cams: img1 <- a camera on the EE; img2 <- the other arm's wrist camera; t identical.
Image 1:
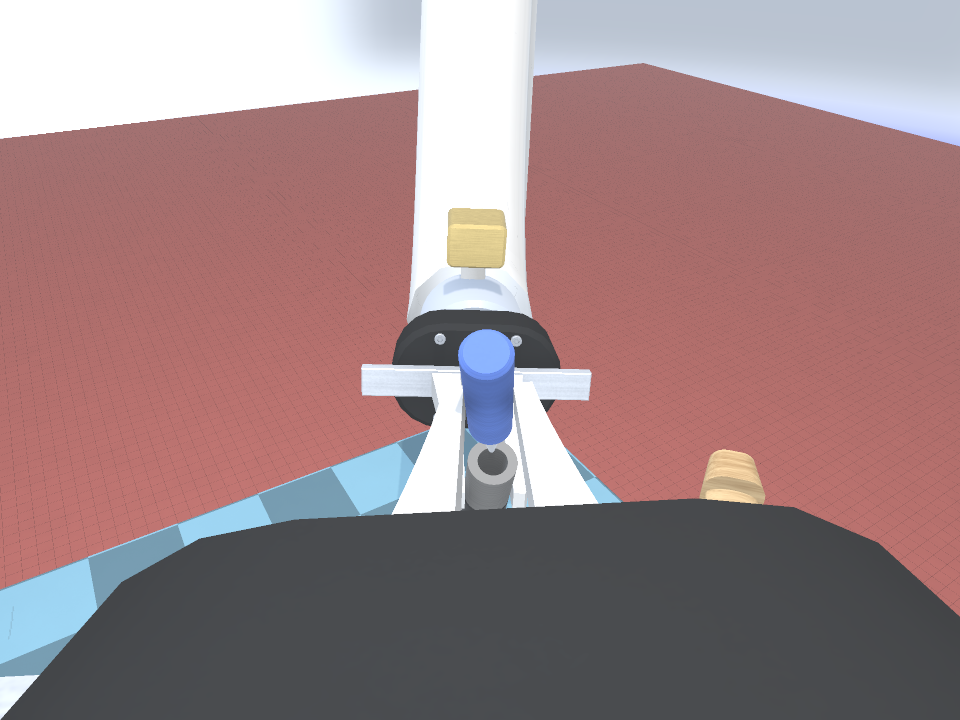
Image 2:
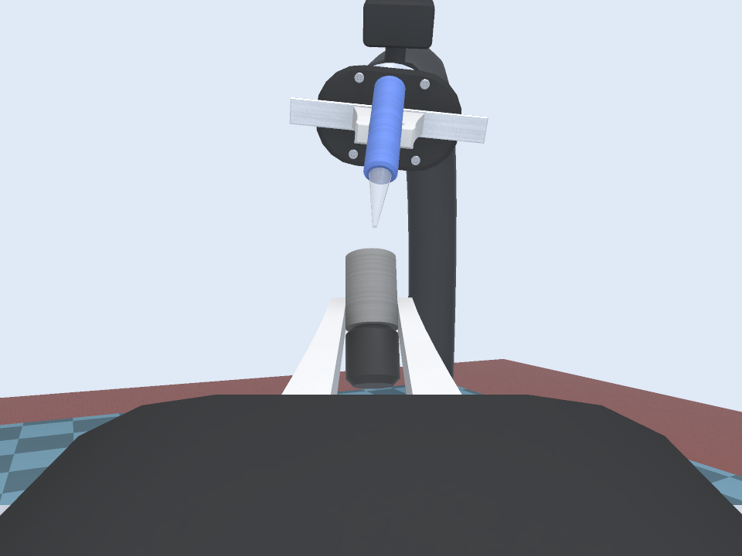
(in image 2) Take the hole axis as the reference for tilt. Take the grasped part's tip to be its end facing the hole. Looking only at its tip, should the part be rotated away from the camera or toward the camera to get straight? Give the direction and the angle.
Away from the camera, 9.4°

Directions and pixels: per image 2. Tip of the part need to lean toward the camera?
No

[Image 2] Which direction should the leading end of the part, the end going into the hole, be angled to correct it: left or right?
right

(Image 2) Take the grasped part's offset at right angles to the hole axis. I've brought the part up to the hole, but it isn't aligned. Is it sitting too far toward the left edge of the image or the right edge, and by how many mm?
The right edge, 1.4 mm

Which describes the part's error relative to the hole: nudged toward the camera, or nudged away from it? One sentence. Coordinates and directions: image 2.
It's nudged away from the camera.
